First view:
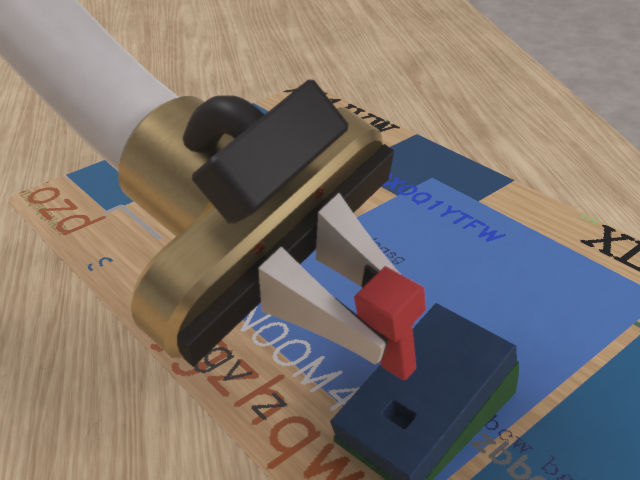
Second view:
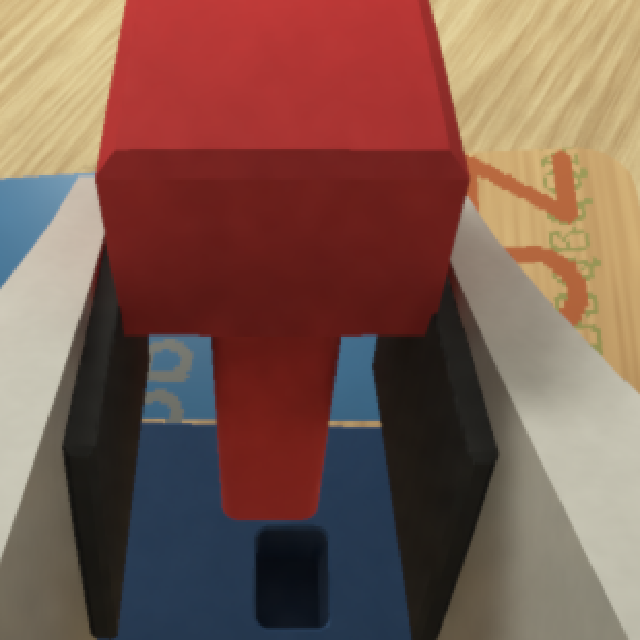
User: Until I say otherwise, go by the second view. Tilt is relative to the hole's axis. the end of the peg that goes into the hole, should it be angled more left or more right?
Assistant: left
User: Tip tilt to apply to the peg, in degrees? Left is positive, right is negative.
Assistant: +3°
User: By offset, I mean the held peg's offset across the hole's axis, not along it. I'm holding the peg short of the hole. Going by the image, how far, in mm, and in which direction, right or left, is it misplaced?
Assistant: 5 mm, left
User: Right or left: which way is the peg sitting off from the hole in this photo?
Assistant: left
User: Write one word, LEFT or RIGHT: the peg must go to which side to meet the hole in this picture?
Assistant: RIGHT
